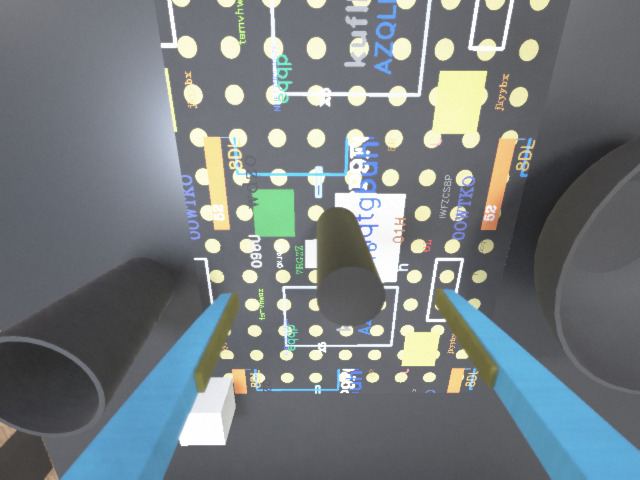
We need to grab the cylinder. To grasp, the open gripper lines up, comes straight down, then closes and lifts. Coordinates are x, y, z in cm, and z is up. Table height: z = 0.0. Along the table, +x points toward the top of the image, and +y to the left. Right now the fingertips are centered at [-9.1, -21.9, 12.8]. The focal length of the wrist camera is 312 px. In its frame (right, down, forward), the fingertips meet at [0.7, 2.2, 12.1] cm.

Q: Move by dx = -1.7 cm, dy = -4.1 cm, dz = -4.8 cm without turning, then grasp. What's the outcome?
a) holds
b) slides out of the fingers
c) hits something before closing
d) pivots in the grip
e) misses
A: c

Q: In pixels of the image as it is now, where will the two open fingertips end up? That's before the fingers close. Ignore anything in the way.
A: [336, 278] and [474, 275]

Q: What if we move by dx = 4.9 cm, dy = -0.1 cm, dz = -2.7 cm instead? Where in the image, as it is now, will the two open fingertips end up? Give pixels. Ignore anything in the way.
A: [243, 160] and [429, 156]

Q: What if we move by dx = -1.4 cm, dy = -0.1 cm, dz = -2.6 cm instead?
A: [257, 295] and [414, 292]

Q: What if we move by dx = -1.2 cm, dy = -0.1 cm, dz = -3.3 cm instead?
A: [259, 284] and [411, 281]

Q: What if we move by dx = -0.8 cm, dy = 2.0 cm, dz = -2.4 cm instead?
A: [209, 286] and [371, 283]

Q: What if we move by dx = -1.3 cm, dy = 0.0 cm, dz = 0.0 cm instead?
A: [242, 327] and [430, 324]

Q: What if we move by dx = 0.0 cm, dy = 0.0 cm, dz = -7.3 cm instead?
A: [266, 233] and [392, 231]

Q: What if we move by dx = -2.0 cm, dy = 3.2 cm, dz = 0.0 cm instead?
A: [165, 340] and [351, 337]

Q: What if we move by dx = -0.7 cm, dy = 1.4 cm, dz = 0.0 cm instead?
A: [205, 315] and [397, 311]
